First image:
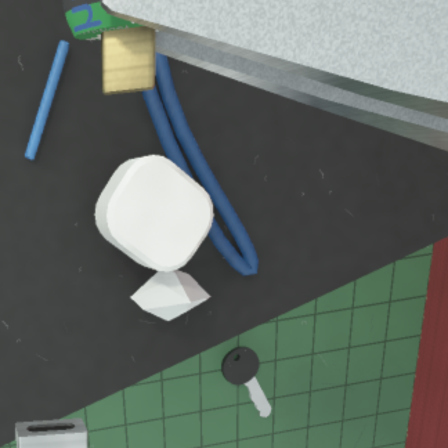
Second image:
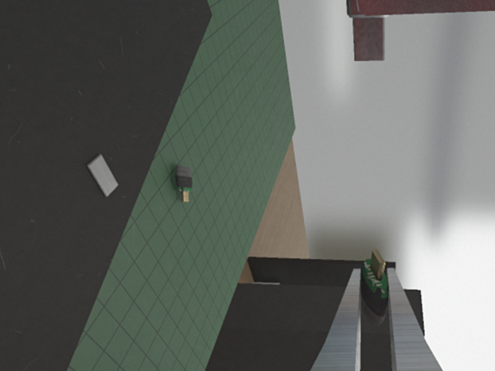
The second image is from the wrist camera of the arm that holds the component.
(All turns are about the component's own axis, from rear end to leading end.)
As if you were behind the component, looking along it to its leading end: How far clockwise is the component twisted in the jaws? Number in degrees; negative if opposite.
20.6
